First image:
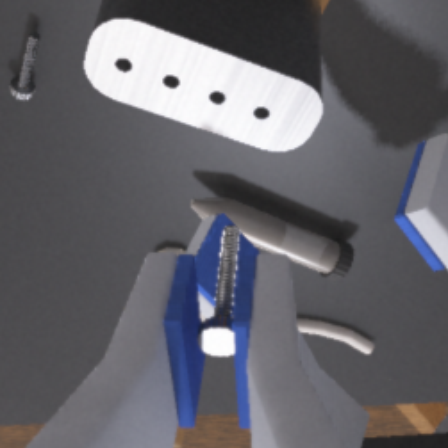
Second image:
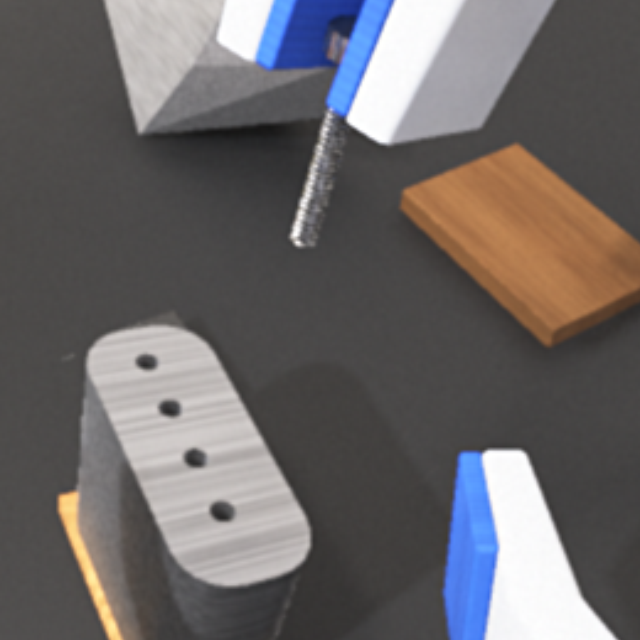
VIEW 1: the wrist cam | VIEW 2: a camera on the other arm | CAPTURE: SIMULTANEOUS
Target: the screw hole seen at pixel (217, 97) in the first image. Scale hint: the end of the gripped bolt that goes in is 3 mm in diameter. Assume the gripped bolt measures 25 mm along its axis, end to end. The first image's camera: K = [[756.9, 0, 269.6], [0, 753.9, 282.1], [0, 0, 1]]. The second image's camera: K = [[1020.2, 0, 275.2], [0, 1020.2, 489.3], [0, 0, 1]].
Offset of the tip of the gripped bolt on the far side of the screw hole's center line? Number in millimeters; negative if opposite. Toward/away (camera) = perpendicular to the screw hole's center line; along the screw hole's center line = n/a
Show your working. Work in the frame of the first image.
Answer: The first image: leading end at (231, 230), screw hole at (217, 97)
The second image: leading end at (303, 240), screw hole at (195, 458)
Let g be the gap along the axis, d the offset away from the first image's camera, and s the offset to the right in the first image
s ≈ 5.4 mm
In the first image it looks 22.7 mm out along the axis: 0.63 g + 0.77 d - 0.02 s = 22.7
In the second image it looks 27.7 mm out along the axis: 0.66 g - 0.54 d - 0.52 s = 27.7
Solving: g = 42.2 mm, d = -4.9 mm
=> -4.9
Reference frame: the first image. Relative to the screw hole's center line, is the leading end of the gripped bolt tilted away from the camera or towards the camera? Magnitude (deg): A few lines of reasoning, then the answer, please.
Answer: If it were straight, the gripped bolt would be seen about 49° from end-on
It's seen about 46° from end-on
Its back end leans 49 - 46 = 3° towards the camera, so its leading end points away from the camera
=> 3° away
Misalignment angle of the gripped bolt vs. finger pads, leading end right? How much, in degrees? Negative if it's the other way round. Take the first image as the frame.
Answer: 0
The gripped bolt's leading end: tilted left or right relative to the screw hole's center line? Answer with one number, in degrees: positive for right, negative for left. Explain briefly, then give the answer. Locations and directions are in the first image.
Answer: Leading end at (231, 230)
20 mm back along its center line: (222, 317)
If it were straight, that would be at (224, 322)
The difference has a component of 2.3 px left
At about 6.15 px/mm, that's 2.3 / 6.15 = 0.4 mm
Its back end leans asin(0.4 / 20) = 1° that way, so its leading end points right
=> 1
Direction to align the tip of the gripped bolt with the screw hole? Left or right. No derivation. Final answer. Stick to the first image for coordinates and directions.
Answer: left
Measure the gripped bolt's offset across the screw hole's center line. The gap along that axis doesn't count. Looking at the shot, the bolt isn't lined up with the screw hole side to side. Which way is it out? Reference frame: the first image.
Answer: Right
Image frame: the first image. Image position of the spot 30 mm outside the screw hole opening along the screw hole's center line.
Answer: (205, 197)
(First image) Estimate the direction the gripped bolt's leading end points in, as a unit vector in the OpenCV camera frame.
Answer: [0.04, -0.76, 0.65]
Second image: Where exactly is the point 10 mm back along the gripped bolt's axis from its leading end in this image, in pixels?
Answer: (324, 164)
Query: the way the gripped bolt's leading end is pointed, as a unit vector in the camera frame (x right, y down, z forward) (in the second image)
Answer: [-0.22, 0.66, 0.71]
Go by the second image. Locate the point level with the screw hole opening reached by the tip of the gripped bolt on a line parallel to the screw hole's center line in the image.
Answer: (243, 469)
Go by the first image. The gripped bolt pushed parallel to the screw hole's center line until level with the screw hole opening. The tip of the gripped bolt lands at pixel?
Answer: (244, 82)
